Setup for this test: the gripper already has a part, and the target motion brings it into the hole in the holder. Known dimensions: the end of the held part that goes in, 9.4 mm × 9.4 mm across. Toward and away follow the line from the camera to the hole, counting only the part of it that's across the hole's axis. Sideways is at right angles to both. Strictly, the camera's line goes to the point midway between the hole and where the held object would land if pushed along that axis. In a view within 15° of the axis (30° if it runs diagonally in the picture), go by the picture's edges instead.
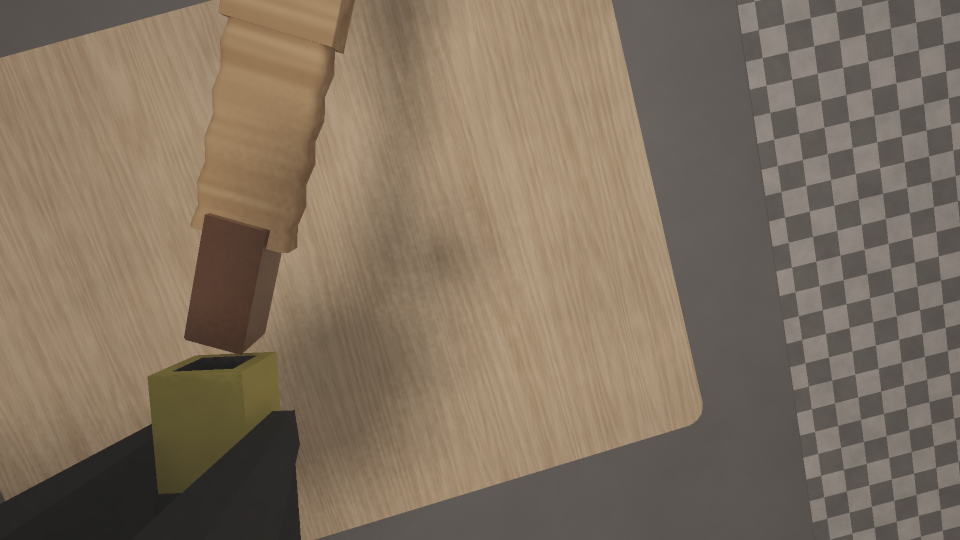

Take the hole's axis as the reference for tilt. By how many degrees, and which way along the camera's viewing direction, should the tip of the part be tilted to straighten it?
17° toward the camera
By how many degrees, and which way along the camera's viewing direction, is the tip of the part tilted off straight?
17° away from the camera
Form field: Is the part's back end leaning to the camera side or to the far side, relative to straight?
The back end leans 17° to the camera side.
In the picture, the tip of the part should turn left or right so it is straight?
right
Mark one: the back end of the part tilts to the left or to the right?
right
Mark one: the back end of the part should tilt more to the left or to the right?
left
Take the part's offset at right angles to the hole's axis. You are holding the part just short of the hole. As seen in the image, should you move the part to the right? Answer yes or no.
No
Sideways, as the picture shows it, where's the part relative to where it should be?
Too far right
